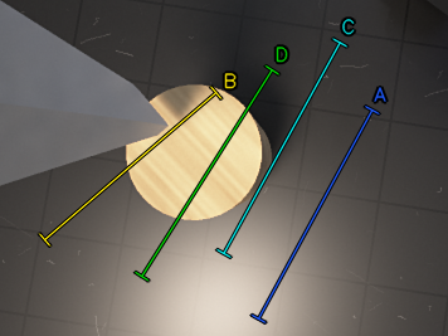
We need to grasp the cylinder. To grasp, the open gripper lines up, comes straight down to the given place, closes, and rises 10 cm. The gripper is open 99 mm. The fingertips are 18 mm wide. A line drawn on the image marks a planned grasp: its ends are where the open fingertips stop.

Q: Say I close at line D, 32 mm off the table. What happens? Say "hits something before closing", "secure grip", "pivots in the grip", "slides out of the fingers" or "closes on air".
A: secure grip
